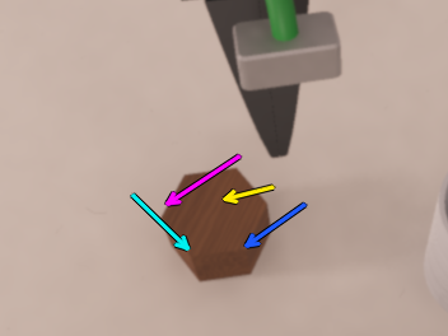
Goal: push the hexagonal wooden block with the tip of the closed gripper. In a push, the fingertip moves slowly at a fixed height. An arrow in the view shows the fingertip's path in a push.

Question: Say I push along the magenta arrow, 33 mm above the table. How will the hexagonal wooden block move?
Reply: It slides, and turns counterclockwise by about 25° (seen from above).
